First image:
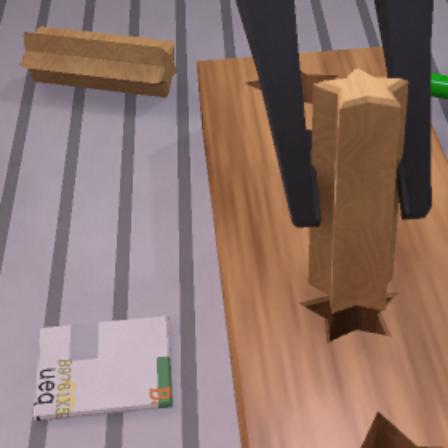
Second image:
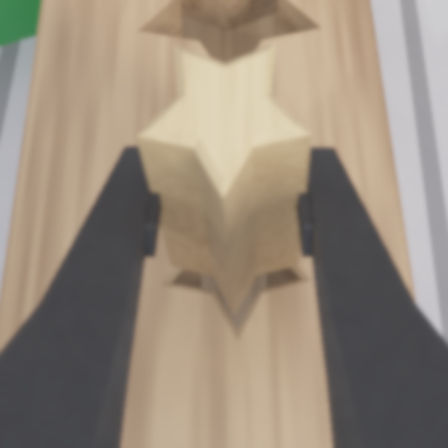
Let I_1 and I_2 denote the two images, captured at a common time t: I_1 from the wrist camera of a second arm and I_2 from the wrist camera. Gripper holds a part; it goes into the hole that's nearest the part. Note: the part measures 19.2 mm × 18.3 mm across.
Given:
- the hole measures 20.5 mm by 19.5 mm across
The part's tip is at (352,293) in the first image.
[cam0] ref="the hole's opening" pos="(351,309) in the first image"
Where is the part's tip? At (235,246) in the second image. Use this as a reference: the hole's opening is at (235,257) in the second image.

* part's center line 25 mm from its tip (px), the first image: (357,197)
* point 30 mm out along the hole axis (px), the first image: (354,203)
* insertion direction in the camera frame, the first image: [0.01, 0.77, 0.64]
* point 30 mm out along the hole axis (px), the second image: (238,168)
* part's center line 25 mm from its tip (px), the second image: (230,187)
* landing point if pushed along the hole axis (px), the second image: (234,258)
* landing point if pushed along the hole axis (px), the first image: (352,308)

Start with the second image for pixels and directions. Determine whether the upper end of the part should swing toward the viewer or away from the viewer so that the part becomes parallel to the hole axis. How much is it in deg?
away, 6°

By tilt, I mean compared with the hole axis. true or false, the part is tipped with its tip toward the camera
false

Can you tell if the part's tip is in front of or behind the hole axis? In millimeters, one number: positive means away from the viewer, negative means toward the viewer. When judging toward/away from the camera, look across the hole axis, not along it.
-0.2

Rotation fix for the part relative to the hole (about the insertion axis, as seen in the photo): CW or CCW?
CCW

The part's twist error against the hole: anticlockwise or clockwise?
The twist error is clockwise.
